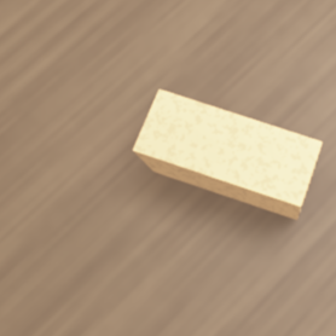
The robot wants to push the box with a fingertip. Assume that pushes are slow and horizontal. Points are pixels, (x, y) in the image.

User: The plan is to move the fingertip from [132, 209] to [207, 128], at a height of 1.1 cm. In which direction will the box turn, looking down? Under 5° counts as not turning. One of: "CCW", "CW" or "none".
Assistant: CW
